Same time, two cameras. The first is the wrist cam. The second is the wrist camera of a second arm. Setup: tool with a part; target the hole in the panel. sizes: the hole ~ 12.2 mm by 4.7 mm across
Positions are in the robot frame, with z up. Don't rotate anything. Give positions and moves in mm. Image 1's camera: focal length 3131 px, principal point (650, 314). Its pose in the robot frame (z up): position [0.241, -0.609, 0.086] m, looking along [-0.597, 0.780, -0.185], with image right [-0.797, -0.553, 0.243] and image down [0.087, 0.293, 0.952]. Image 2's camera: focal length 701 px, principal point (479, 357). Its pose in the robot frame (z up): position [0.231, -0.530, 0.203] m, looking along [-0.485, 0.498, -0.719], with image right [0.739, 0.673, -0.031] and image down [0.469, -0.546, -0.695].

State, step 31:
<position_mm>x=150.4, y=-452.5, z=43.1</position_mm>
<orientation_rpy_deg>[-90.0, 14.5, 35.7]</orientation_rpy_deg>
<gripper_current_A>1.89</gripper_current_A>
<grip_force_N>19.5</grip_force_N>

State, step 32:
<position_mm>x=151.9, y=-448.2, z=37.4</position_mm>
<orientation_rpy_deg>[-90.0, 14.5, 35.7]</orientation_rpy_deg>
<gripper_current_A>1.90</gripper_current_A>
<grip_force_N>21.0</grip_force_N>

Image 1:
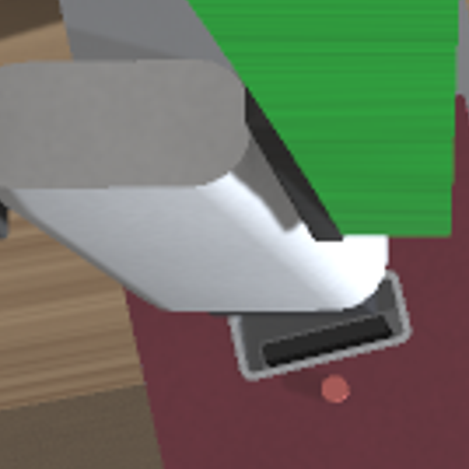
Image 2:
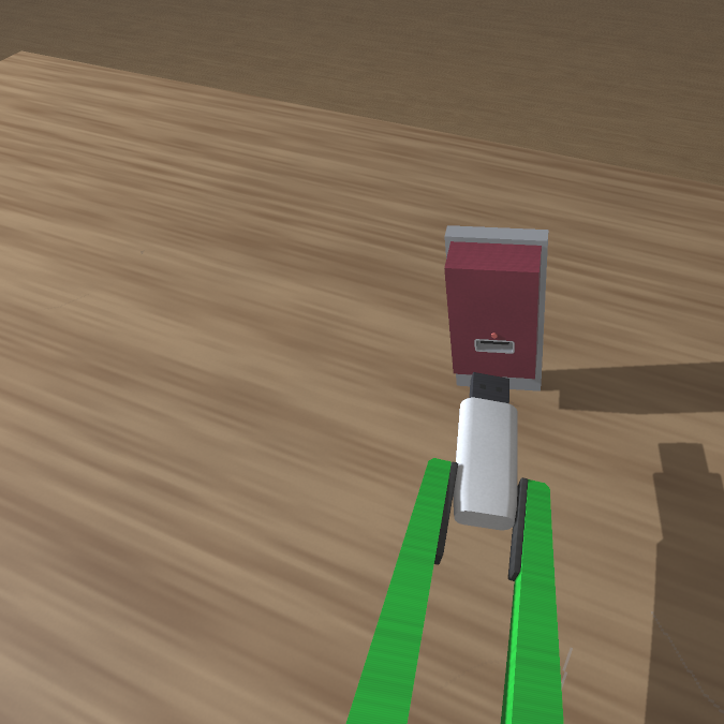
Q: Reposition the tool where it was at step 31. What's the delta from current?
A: x=-1.5, y=-4.3, z=5.7

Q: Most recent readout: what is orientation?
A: [-90.0, 14.5, 35.7]

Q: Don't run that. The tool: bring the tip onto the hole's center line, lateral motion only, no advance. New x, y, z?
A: x=151.9, y=-448.2, z=37.5

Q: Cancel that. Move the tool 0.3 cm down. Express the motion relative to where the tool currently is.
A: x=0.0, y=0.0, z=-3.0
